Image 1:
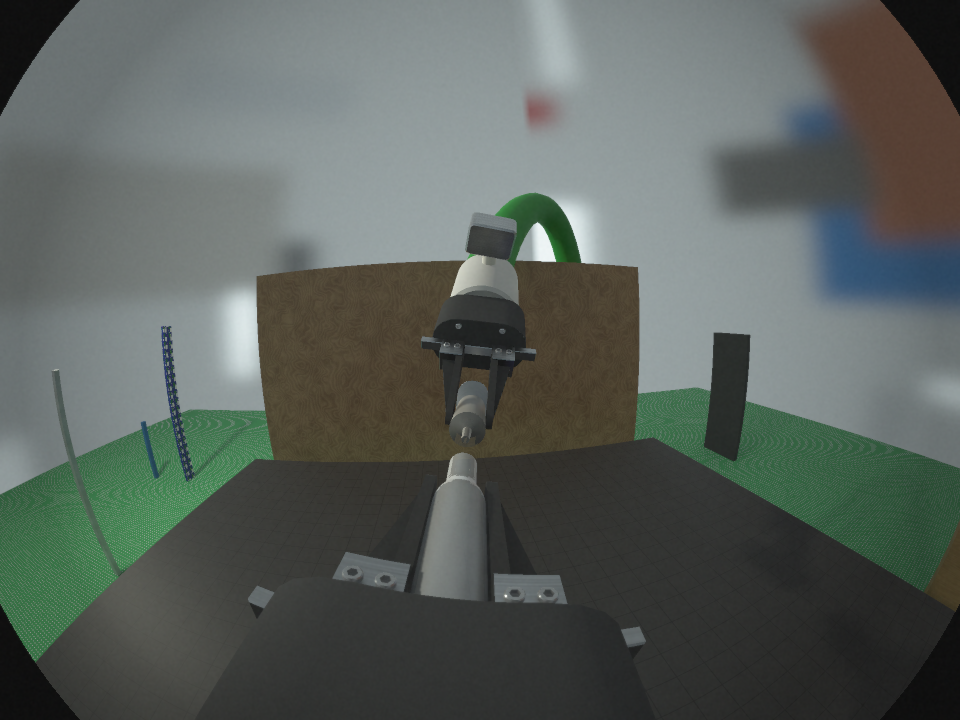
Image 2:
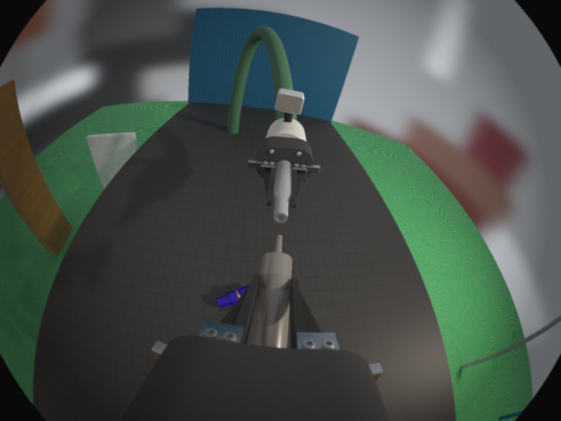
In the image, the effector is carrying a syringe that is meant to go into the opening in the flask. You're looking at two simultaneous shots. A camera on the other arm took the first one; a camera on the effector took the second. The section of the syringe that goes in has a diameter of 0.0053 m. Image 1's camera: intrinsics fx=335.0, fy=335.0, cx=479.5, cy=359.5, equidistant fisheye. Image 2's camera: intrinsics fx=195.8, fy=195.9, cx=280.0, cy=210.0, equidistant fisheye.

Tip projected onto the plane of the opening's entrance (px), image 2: (281,215)
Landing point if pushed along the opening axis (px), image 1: (463,459)
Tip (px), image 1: (465,439)
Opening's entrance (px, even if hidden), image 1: (463,464)
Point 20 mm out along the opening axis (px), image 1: (465,447)
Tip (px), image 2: (279,236)
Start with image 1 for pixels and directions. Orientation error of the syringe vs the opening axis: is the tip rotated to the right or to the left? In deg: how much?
1° left
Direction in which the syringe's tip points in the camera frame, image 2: [0.08, -0.74, 0.67]
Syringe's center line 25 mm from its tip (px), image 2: (276,264)
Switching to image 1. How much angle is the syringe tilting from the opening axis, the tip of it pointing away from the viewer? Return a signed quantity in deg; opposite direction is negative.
-6
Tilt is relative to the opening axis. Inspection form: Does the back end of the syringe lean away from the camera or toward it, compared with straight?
The back end leans 6° away from the camera.
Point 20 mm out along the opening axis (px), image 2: (279,234)
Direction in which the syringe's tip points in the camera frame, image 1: [-0.01, 0.05, -1.00]
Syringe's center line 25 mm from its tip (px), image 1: (467,427)
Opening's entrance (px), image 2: (280,217)
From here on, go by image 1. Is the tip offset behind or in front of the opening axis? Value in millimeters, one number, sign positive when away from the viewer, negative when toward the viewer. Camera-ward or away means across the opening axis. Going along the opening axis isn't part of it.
-2.7
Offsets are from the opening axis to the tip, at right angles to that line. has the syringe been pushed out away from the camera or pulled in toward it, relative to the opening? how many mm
pulled in toward the camera, 2.7 mm
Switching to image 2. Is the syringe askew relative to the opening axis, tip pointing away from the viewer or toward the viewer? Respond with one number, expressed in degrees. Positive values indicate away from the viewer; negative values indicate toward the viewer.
-6
